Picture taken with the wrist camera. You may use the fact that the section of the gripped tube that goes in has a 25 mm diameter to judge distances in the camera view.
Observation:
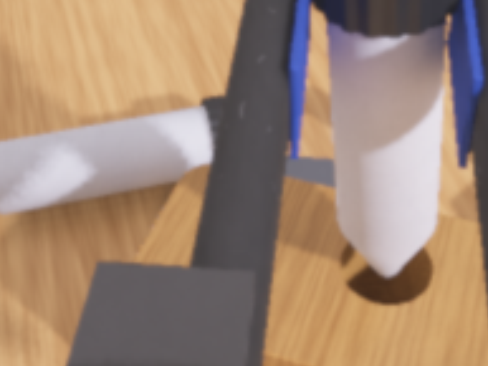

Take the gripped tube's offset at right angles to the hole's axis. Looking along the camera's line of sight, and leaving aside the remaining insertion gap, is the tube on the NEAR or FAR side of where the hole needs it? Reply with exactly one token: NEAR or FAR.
NEAR
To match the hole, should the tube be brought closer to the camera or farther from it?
Farther
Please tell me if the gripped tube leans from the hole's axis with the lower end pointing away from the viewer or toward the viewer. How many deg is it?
4° away
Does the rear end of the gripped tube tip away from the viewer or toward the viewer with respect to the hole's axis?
toward
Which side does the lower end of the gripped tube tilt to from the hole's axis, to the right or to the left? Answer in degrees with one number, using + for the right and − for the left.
4
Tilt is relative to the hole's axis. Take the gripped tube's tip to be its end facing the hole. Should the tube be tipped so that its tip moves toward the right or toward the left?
Its tip should move toward the left.
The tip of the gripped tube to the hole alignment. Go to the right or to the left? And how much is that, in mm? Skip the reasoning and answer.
0.2 mm left
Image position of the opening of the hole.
(386, 265)
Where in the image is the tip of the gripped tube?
(386, 266)
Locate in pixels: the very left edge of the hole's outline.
(339, 259)
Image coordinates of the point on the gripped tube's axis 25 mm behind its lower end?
(386, 208)
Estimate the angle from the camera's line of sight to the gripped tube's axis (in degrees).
34
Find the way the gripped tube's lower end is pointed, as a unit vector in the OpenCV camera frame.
[0.06, 0.76, 0.65]
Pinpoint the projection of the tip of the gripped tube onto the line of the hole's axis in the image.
(386, 262)
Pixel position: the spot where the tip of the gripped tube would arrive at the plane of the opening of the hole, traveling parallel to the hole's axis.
(386, 269)
